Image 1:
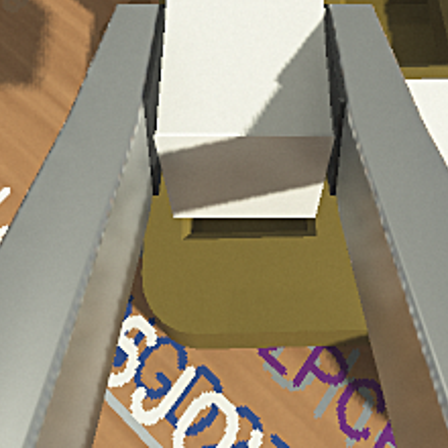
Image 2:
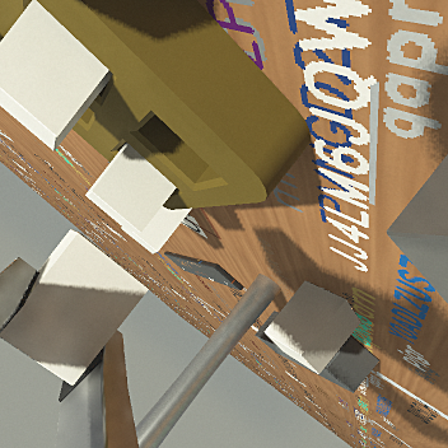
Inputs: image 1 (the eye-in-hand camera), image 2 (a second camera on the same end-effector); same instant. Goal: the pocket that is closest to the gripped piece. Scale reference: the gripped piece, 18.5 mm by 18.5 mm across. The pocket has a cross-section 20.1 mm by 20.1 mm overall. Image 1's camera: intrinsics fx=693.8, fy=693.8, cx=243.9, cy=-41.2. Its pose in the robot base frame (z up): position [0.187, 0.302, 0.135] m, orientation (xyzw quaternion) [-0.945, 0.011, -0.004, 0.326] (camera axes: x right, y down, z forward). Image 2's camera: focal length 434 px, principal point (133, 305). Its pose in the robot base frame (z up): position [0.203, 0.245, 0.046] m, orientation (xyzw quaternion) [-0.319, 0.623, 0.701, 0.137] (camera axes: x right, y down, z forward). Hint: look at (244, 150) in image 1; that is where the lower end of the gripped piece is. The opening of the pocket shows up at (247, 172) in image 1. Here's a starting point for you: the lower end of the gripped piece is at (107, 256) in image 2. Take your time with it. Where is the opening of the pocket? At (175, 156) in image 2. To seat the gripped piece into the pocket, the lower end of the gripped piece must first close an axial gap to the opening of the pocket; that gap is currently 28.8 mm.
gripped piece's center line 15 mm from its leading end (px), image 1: (244, 101)
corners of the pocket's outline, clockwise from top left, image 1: (192, 120), (299, 118), (308, 228), (189, 231)
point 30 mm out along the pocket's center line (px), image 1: (248, 94)
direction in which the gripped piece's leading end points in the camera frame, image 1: [0.00, 0.62, 0.79]
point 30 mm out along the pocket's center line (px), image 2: (97, 256)
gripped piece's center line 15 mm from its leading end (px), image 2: (66, 309)
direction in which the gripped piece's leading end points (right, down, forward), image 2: [0.62, -0.79, -0.02]
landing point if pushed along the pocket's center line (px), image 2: (188, 153)
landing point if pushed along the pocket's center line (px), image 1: (244, 217)
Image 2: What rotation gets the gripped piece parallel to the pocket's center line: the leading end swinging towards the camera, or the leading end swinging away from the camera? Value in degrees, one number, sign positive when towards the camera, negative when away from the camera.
0
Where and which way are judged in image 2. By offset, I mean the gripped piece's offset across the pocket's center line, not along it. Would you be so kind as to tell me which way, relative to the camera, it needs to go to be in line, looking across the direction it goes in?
Away from the camera
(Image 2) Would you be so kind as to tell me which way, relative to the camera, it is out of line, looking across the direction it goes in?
Toward the camera
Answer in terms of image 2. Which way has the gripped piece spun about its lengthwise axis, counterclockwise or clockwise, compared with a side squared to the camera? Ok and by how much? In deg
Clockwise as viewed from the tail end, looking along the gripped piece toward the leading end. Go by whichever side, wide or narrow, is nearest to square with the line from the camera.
11° clockwise
